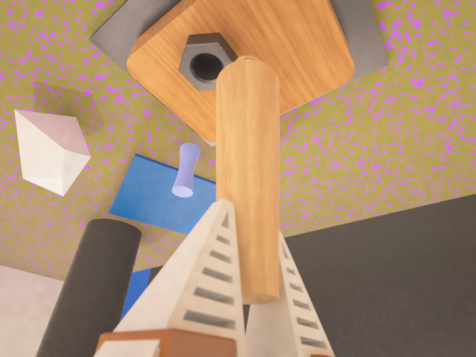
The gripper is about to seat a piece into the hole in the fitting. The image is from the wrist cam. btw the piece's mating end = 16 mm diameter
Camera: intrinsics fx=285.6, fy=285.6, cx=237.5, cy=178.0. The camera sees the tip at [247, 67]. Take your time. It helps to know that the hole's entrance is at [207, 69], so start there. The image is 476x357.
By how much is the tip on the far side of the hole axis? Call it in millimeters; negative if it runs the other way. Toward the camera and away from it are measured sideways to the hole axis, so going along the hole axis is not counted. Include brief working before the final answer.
Tip at [247, 67], hole at [207, 69]
Gap along the axis ≈ 3.2 mm
Pushed straight in, it lands at [248, 63]
Its miss has a component of 11.3 px toward the camera
Scale that way ≈ 1.65 px/mm
Offset = 11.3 / 1.65 = 6.8 mm
Answer: -6.8
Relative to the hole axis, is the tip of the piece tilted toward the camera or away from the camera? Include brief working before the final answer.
Tip at [247, 67]
50 mm back along its center line: [247, 141]
If it were straight, that would be at [243, 138]
The difference has a component of 2.4 px away from the camera
At about 1.62 px/mm, that's 2.4 / 1.62 = 1.5 mm
Its back end leans asin(1.5 / 50) = 2° that way, so its tip points toward the camera
Answer: Toward
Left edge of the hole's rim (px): [191, 66]
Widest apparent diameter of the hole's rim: 31 px
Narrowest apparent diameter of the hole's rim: 26 px
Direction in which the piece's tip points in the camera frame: [0.02, -0.84, 0.54]
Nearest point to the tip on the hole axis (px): [206, 72]
